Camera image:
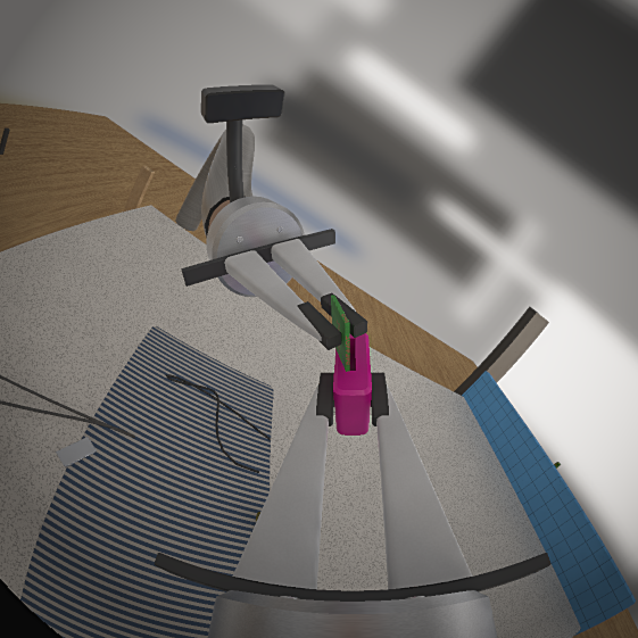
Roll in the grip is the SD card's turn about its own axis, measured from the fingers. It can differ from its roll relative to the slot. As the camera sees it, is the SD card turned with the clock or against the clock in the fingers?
with
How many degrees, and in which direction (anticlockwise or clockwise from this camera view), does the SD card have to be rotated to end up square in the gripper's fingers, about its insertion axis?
17°, anticlockwise
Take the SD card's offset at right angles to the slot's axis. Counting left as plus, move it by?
-5.7 mm
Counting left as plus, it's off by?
5.7 mm
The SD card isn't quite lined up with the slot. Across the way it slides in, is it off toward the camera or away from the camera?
toward
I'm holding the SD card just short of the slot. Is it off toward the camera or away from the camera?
It's off toward the camera.
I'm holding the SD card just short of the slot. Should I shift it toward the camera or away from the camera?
I should shift it away from the camera.
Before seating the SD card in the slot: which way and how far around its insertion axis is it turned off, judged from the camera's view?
counterclockwise 19°
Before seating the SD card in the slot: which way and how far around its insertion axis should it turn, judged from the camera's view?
clockwise 19°
